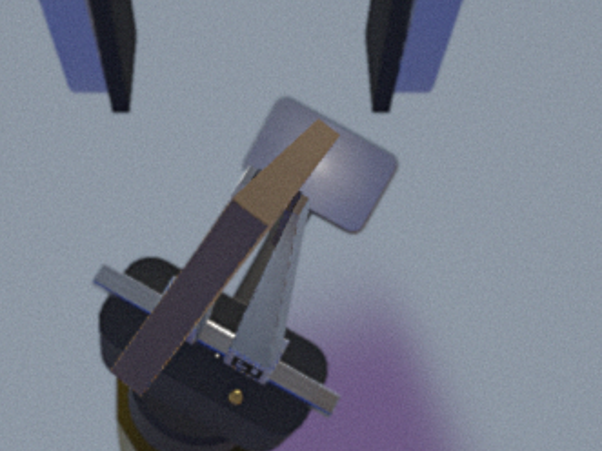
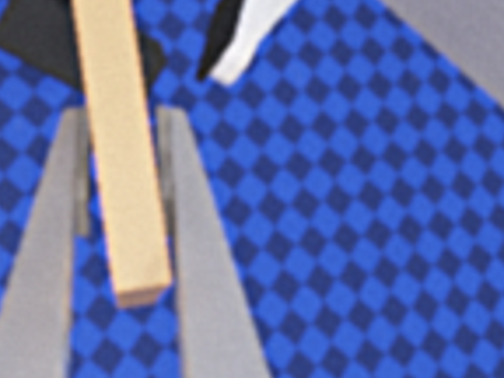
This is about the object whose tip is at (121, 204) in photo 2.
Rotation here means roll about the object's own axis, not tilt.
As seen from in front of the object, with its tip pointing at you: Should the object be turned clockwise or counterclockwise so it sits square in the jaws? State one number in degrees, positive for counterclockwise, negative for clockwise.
+8.4
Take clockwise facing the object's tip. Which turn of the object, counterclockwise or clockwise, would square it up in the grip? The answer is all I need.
Counterclockwise
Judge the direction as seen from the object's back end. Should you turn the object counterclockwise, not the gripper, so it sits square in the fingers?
No
